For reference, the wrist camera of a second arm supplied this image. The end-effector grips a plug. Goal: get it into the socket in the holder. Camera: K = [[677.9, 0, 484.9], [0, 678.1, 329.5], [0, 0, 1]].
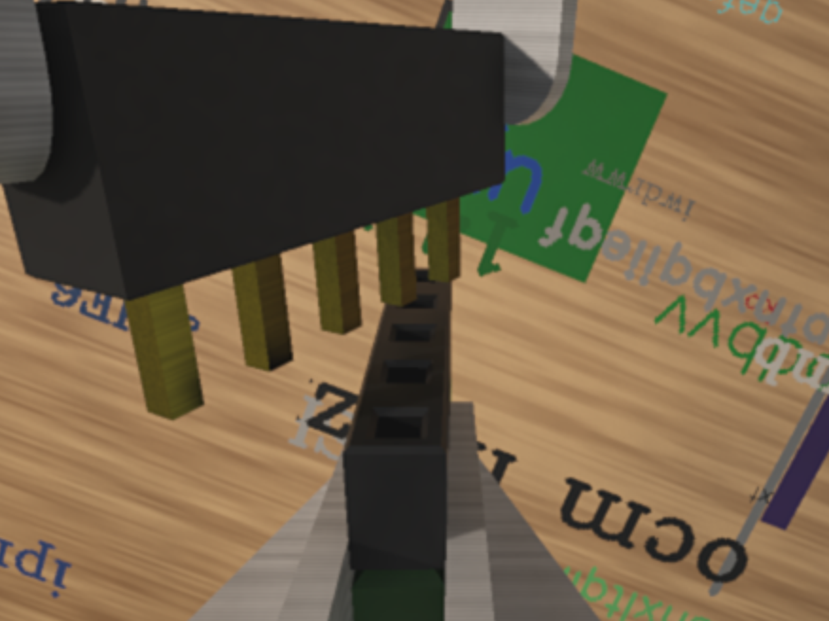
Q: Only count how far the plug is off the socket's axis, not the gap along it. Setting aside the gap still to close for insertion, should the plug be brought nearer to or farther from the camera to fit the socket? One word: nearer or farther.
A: farther

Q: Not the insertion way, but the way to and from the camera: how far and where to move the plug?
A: 4.9 mm farther from the camera

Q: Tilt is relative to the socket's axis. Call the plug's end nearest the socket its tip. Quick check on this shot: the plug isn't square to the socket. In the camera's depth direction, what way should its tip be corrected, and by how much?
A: Away from the camera, 2°

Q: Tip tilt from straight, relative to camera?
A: 2° toward the camera.

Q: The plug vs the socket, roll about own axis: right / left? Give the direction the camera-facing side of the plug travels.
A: Left

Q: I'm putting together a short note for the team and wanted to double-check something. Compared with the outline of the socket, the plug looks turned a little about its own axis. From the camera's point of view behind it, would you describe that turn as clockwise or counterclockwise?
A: Clockwise

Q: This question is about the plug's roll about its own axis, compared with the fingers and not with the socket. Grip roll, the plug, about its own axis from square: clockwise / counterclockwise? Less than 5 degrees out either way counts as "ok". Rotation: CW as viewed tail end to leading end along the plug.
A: Counterclockwise

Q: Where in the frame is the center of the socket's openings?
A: (412, 332)

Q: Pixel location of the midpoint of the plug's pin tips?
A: (341, 328)

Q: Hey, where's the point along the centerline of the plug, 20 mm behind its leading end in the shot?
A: (318, 69)

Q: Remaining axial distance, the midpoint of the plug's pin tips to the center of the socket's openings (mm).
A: 2.7 mm

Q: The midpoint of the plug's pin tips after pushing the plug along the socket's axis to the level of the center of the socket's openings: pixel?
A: (343, 357)

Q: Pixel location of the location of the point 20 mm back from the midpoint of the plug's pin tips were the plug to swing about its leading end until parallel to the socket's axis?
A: (325, 69)
